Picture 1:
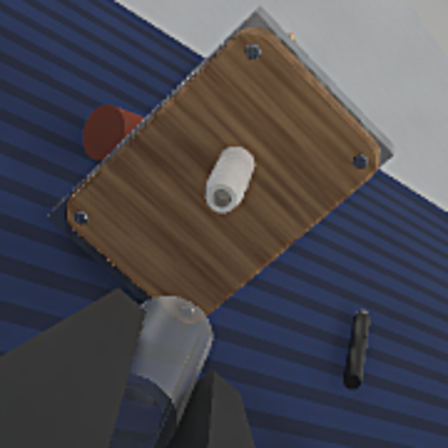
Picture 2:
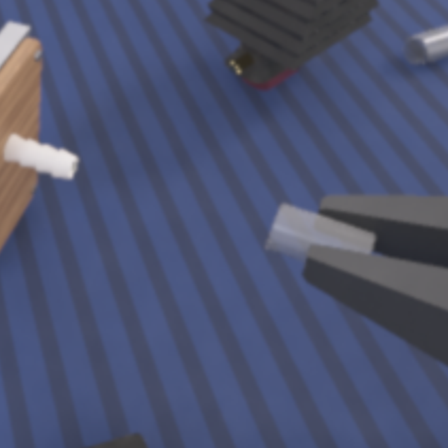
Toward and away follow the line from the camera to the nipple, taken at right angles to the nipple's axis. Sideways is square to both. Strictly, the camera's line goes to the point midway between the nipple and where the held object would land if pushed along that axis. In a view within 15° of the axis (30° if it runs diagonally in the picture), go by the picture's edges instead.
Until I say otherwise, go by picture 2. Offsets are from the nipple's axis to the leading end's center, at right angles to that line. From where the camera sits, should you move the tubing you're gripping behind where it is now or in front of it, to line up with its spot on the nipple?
Behind
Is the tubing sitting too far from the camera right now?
No
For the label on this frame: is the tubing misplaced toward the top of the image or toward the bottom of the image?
Top
